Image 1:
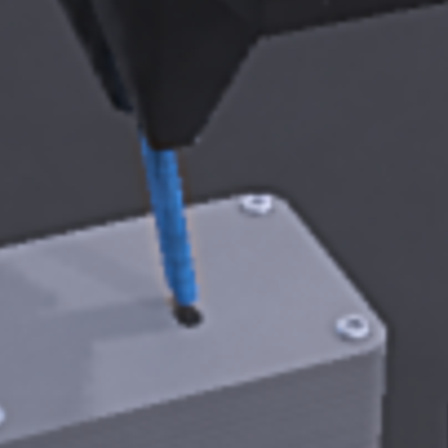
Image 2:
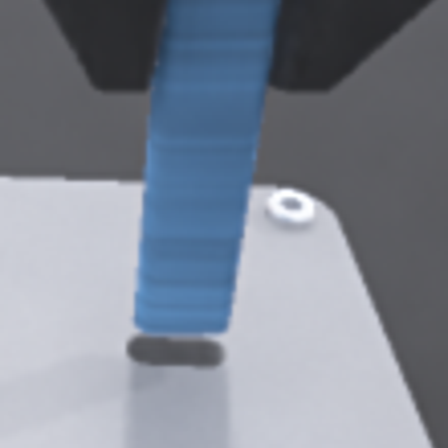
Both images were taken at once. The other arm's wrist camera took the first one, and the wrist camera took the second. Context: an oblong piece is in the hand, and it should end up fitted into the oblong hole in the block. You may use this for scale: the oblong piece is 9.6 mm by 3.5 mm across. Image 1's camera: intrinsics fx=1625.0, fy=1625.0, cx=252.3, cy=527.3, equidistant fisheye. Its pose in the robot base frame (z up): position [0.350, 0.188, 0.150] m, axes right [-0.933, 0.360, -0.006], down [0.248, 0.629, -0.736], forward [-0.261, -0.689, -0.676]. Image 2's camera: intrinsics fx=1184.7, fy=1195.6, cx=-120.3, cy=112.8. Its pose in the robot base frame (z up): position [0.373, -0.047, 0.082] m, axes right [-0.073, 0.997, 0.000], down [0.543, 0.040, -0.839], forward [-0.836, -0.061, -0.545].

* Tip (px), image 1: (182, 289)
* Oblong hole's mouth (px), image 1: (183, 309)
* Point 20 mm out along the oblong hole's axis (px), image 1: (179, 206)
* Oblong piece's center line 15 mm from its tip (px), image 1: (168, 211)
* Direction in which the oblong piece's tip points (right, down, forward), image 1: [0.12, 0.75, 0.65]
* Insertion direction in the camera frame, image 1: [0.01, 0.74, 0.68]
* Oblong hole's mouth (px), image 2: (175, 350)
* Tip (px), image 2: (181, 321)
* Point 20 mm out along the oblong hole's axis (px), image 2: (204, 192)
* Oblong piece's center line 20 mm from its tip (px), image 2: (198, 171)
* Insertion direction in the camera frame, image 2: [0.00, 0.84, 0.54]
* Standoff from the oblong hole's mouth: 4.1 mm
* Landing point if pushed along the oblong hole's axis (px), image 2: (175, 351)
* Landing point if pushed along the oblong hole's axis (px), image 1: (183, 309)
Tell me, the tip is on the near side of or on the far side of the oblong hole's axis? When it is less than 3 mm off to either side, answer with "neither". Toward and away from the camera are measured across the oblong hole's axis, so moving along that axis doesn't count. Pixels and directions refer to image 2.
neither
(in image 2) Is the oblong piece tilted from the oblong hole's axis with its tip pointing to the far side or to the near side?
Far side
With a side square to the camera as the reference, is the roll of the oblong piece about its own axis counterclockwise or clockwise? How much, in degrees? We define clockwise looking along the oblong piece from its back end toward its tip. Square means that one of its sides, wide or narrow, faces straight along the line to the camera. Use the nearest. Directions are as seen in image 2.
11° counterclockwise
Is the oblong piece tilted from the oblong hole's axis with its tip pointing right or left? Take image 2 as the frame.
Right
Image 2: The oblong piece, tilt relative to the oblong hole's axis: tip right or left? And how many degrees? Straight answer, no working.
2° right
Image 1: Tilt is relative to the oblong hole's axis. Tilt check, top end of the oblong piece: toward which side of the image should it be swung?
Right
